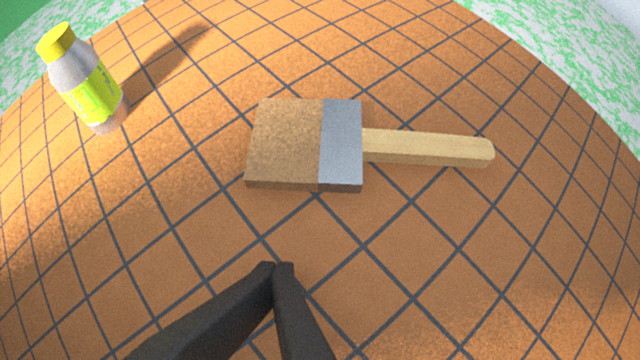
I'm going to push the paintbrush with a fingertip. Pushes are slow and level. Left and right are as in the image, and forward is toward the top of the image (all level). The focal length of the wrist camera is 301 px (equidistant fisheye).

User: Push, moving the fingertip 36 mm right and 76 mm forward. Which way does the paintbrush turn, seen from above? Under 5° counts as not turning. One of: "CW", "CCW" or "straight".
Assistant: straight
